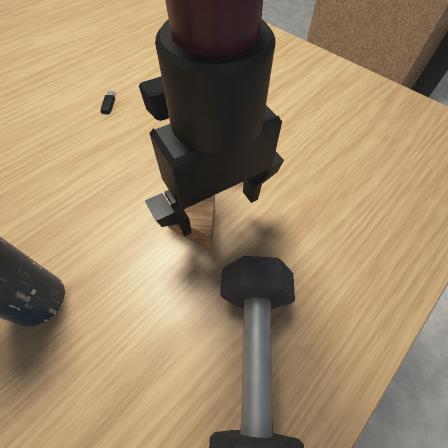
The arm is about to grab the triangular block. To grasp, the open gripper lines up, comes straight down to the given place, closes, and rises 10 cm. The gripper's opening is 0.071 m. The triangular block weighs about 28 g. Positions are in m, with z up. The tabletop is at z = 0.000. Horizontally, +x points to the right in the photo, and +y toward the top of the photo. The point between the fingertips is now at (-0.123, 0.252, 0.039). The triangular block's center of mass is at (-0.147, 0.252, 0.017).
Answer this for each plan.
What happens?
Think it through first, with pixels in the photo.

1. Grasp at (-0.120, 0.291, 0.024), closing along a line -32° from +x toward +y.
Open fingertips: (196, 177) and (248, 203)
Their height above the table: 0.024 m
Way in: clear.
Between the pads: nothing. They close 0.007 m to the side of it.
Answer: The fingers miss it, and close on air.
